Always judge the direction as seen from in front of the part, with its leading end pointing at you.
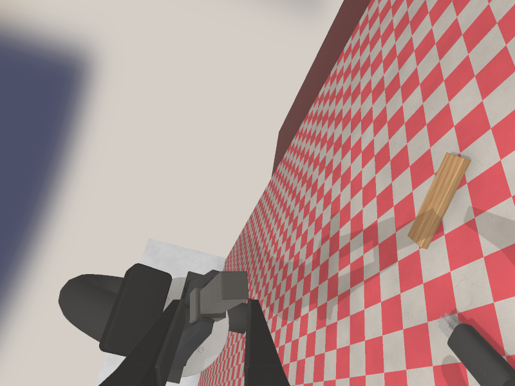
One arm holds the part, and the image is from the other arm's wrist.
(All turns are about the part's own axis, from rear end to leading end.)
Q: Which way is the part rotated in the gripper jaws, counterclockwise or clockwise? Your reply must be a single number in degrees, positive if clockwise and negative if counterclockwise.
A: -15
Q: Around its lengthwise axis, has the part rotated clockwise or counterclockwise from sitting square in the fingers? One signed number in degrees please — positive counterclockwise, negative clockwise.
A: 15
